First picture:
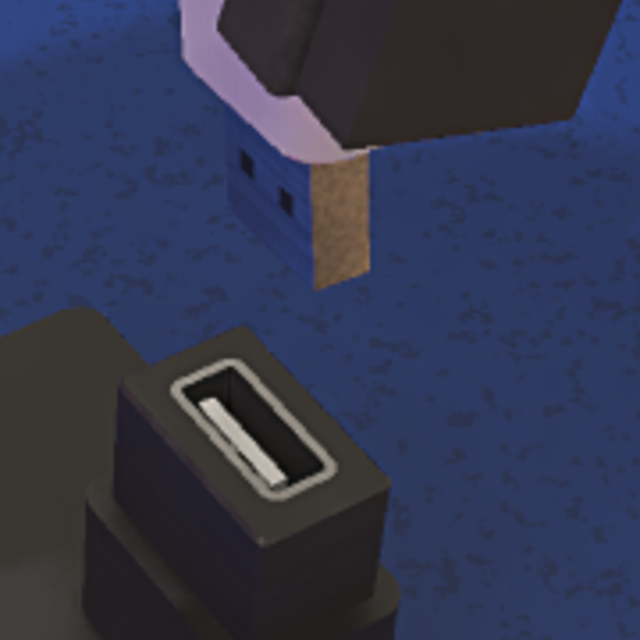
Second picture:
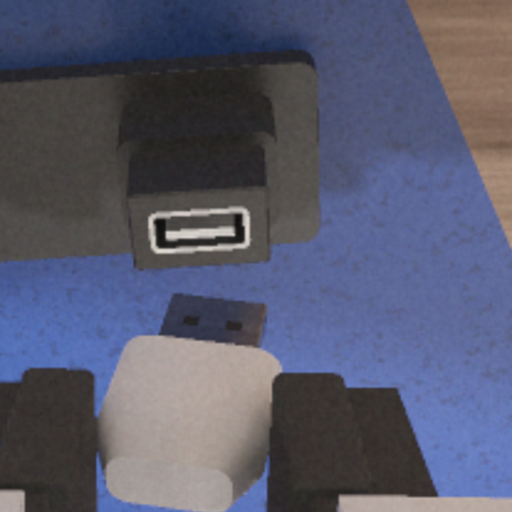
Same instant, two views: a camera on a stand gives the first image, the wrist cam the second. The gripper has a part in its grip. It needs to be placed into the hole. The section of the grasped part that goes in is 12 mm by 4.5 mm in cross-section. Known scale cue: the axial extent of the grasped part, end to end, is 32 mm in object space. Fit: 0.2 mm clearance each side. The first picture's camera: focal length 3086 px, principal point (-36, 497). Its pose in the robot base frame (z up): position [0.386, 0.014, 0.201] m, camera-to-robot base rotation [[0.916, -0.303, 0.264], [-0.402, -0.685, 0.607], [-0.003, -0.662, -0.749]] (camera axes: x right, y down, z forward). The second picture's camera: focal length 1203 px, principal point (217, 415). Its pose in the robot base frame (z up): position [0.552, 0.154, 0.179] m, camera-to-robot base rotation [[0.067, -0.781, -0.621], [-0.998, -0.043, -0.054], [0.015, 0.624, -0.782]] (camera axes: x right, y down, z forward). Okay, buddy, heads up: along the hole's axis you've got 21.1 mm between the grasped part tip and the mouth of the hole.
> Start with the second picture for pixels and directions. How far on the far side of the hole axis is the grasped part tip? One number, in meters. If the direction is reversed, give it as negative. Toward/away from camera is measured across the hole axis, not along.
-0.0005
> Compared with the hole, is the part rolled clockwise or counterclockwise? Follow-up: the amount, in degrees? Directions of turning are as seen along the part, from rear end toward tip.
clockwise, 5.5 degrees
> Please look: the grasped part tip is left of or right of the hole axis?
right
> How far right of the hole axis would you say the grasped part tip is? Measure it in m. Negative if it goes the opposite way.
0.0024
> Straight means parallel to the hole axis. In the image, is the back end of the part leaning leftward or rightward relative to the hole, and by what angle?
Leftward, 10.4°
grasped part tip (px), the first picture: (298, 241)
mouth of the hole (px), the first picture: (252, 428)
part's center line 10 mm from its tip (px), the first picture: (293, 118)
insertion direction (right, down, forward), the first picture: [0.00, 0.66, 0.75]
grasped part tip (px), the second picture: (219, 312)
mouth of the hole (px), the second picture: (199, 230)
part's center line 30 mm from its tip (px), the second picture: (173, 471)
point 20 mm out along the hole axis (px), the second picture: (200, 310)
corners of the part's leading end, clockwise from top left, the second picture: (172, 291), (268, 303), (266, 332), (172, 321)
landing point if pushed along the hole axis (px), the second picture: (217, 227)
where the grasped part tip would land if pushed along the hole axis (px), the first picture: (275, 447)
